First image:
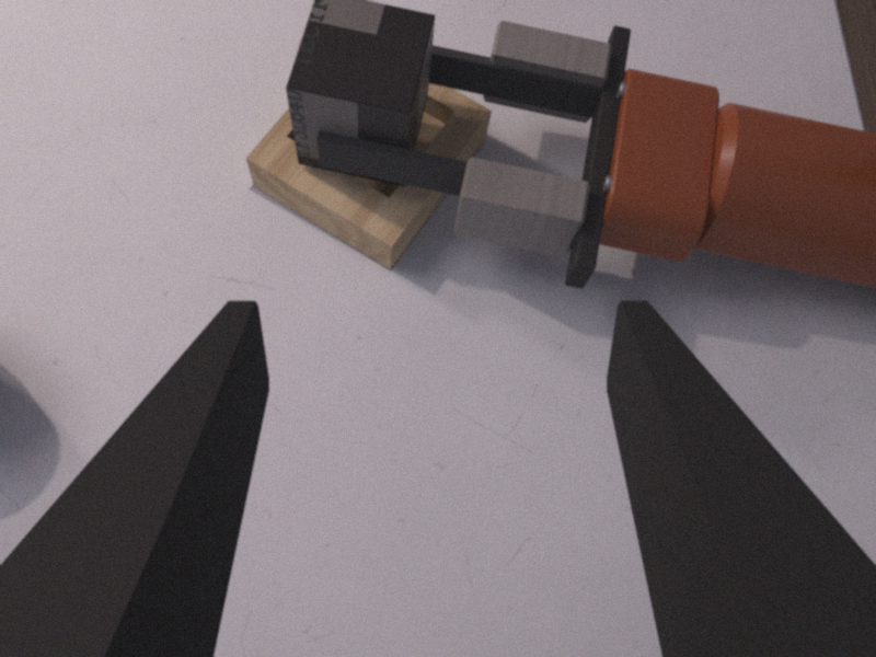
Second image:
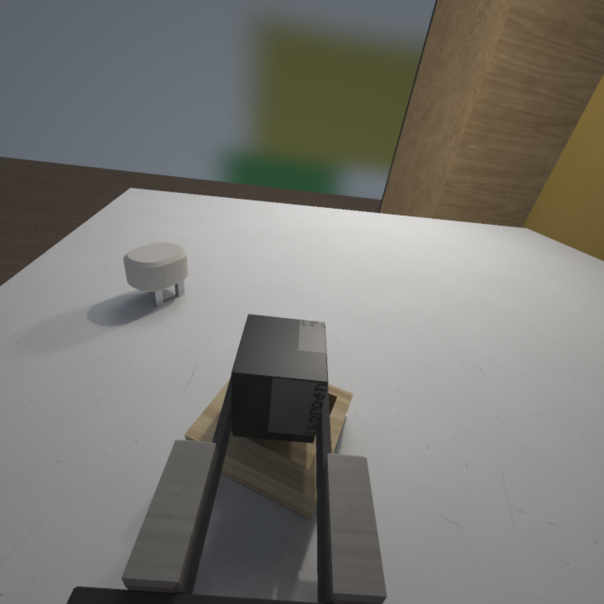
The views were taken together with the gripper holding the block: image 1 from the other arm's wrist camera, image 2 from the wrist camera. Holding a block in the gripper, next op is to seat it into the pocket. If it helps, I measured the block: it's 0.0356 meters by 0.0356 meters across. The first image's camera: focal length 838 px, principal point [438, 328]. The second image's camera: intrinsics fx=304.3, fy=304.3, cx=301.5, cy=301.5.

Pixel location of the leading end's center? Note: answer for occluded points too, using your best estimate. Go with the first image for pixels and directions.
[364, 130]
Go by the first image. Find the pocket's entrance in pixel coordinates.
[372, 123]
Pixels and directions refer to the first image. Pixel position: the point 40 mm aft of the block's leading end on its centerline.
[362, 51]
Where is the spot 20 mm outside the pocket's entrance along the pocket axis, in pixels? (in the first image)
[371, 86]
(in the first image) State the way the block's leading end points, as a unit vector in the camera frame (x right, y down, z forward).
[-0.07, 0.35, 0.94]
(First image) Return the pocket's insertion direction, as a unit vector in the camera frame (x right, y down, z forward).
[-0.07, 0.35, 0.94]
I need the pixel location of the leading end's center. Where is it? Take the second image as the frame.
[277, 405]
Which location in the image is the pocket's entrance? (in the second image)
[285, 411]
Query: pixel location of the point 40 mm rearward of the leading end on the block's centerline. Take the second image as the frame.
[283, 346]
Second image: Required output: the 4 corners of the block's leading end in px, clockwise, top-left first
[247, 374], [312, 381], [312, 443], [233, 435]
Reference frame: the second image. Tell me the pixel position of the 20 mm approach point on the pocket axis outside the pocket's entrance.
[289, 384]
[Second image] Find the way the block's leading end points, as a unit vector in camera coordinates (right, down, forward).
[-0.12, 0.81, 0.57]
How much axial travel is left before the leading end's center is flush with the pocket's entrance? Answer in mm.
2 mm
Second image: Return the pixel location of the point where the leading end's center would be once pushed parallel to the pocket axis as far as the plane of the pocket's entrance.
[276, 407]
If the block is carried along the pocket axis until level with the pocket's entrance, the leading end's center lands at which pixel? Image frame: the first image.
[364, 133]
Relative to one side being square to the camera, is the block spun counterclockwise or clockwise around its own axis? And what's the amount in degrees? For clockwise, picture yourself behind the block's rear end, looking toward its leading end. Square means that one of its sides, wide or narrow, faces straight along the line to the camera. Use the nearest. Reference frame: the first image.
clockwise, 14 degrees
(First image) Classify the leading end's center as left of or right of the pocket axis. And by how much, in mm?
left, 3 mm
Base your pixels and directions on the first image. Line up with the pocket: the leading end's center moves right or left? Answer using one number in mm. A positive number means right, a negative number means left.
3
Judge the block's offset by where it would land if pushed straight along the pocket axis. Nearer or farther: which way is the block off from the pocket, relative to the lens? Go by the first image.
Nearer
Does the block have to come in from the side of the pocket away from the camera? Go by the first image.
No
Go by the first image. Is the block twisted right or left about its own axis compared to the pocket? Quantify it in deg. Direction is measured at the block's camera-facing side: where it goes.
right, 21 degrees
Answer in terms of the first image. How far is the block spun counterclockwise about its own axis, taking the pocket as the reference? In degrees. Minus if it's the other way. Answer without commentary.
21
